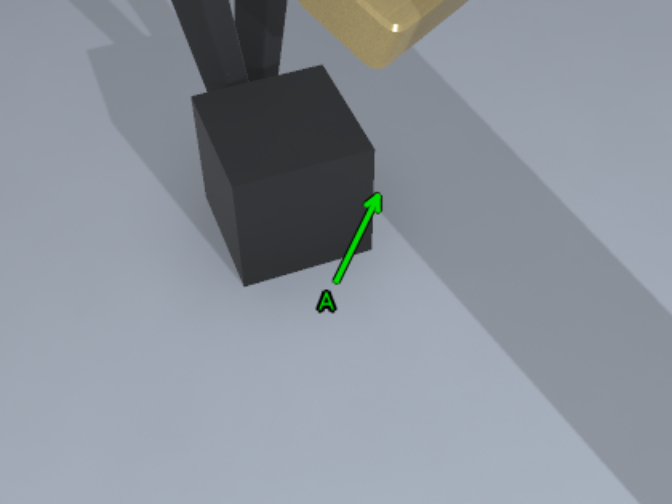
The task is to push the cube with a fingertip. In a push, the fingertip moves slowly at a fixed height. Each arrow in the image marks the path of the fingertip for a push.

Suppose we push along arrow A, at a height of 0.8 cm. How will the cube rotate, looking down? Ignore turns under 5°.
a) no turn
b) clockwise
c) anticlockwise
c
